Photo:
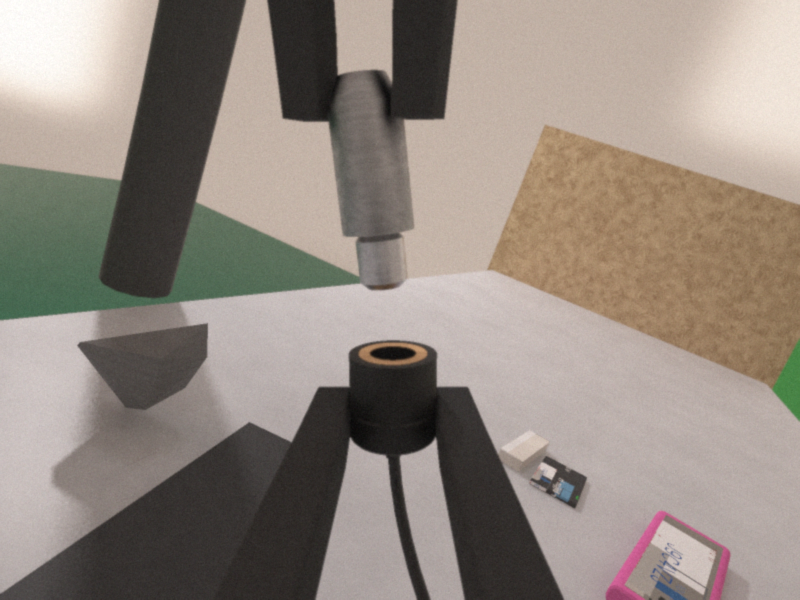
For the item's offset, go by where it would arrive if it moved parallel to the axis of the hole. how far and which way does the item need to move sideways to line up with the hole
2.1 mm right

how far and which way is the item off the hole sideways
2.1 mm left

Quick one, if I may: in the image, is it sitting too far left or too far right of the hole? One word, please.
left

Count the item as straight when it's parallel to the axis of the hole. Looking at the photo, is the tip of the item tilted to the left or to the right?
To the right.

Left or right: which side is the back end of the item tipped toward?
Left

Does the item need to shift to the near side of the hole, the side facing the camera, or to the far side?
far

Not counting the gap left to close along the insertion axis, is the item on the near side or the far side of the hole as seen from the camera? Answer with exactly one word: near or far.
near
